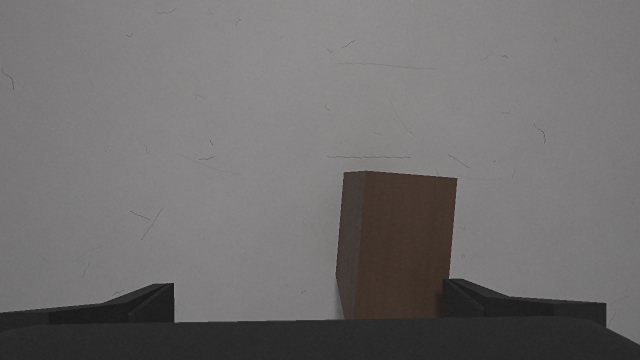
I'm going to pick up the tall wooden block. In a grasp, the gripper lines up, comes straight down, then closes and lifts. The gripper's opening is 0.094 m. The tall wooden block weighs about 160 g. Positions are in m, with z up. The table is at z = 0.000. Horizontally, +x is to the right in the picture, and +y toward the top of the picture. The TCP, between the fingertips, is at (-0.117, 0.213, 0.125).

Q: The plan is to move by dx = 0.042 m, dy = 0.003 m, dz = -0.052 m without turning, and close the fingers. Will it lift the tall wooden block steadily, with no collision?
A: Yes.

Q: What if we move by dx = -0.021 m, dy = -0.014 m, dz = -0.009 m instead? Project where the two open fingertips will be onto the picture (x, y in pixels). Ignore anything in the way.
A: (127, 336) and (379, 332)
